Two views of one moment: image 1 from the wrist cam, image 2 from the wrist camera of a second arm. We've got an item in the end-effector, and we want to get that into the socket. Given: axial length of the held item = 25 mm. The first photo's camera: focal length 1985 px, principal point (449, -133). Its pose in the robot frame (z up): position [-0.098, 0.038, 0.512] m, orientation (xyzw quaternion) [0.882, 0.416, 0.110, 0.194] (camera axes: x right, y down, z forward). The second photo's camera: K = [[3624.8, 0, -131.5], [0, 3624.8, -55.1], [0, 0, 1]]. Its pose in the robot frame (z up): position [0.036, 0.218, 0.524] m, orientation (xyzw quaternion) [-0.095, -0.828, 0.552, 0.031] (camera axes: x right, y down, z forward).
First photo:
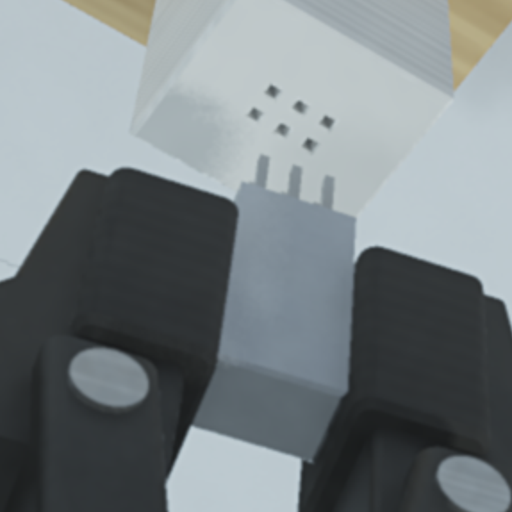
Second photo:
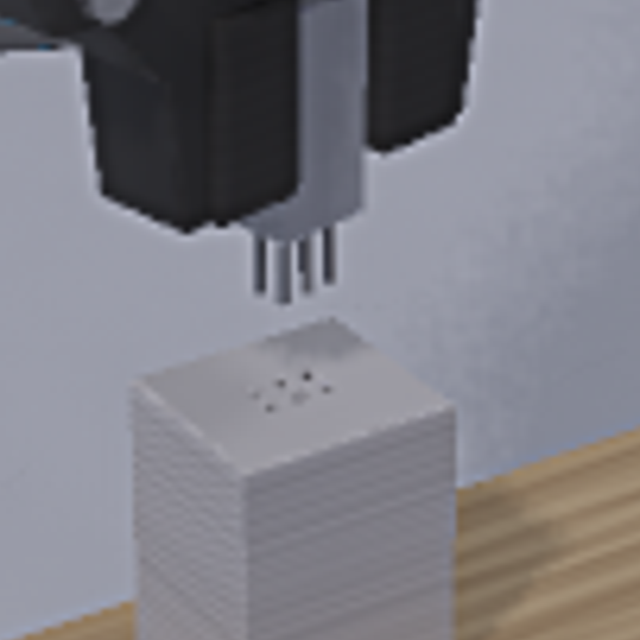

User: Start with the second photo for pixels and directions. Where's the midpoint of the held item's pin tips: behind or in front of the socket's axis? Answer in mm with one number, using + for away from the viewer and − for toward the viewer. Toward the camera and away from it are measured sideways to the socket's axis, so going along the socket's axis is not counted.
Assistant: -0.5

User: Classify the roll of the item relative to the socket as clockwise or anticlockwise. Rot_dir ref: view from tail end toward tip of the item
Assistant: Anticlockwise

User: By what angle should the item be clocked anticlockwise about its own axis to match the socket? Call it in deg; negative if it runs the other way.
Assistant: -14

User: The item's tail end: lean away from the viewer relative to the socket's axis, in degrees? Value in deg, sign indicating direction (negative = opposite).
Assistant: 1
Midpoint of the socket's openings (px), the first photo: (291, 119)
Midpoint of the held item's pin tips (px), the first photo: (290, 183)
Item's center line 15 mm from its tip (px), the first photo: (276, 309)
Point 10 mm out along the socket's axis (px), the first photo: (285, 193)
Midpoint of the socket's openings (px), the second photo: (291, 389)
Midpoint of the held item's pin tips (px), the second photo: (294, 287)
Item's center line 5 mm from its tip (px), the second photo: (295, 229)
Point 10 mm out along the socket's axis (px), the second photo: (290, 277)
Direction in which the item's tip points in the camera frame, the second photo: [0.03, 0.93, 0.38]
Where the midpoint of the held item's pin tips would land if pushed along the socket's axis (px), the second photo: (295, 392)
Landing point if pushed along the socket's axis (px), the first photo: (295, 114)

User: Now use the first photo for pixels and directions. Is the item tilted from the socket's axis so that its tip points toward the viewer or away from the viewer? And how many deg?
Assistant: Away, 1°
